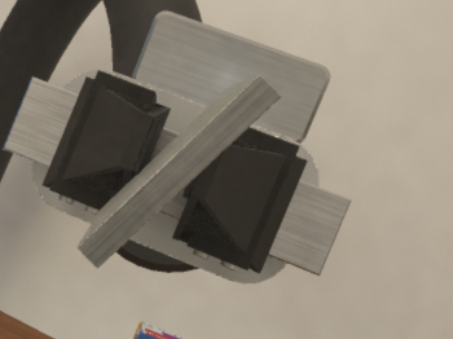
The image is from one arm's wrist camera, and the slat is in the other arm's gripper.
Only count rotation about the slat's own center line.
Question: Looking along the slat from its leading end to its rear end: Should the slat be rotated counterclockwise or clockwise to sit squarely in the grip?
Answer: Counterclockwise
